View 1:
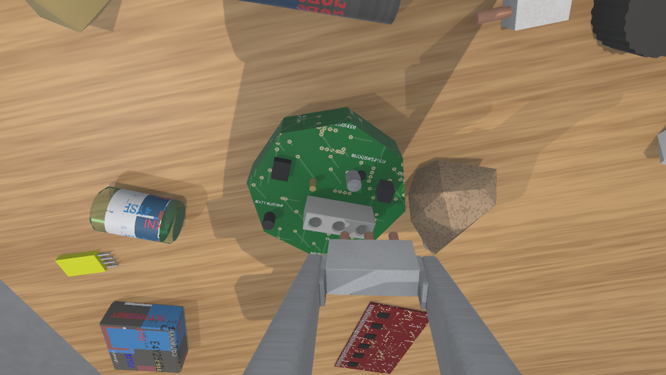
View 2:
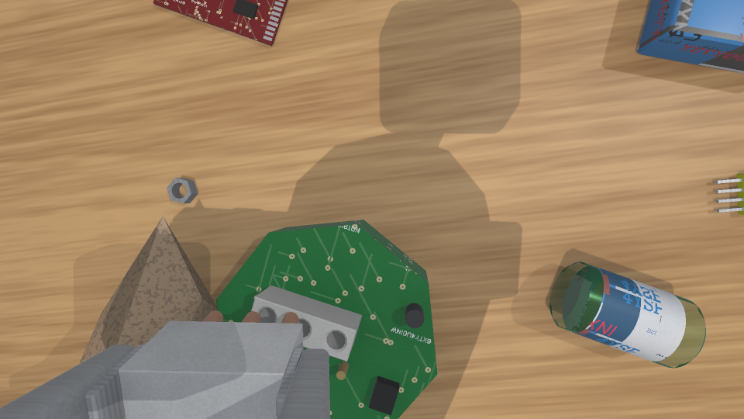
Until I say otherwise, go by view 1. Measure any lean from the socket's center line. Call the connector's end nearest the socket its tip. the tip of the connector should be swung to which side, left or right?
left

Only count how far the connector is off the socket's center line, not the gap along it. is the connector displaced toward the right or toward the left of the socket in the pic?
toward the right

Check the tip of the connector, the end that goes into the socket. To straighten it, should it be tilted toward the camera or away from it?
Toward the camera

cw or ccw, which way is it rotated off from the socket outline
ccw

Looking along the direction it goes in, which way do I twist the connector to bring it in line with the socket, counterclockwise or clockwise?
Twist it 15° clockwise.

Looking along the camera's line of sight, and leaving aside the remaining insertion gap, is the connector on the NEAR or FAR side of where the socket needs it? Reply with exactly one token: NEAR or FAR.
FAR

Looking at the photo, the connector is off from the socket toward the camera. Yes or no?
No

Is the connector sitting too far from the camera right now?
Yes
